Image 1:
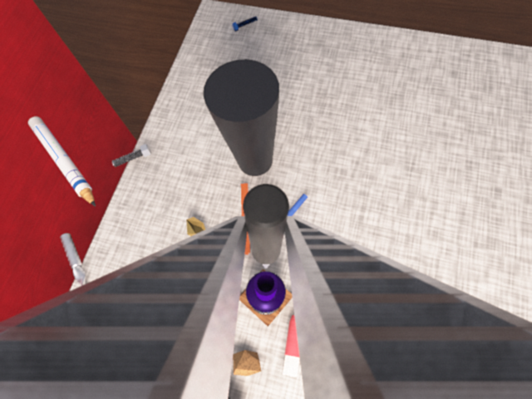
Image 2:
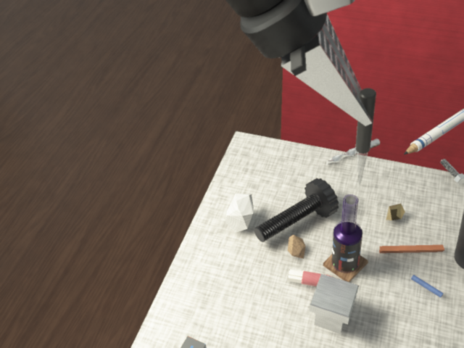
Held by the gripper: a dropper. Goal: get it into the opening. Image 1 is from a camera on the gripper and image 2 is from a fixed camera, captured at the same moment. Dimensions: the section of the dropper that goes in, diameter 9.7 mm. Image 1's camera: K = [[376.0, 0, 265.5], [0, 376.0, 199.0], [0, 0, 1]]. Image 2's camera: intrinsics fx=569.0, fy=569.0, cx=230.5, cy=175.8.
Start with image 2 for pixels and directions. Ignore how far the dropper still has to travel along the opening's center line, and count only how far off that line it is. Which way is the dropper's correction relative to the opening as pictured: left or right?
Left
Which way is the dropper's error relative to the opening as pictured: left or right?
Right
